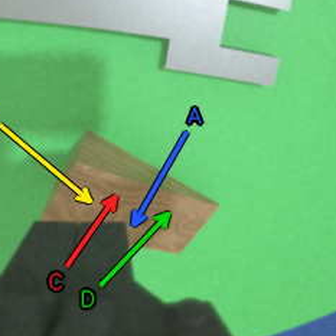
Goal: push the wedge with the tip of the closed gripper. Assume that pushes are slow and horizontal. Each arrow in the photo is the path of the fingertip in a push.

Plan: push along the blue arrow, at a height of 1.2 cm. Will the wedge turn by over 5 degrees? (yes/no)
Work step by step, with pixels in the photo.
The push goes from (186, 133) to (133, 224).
In the photo, it goes mostly down.
The center of mass is at (116, 197).
The push's line passes right of the center of mass.
Pushing down, right of the center of mass, turns it clockwise.
Answer: yes
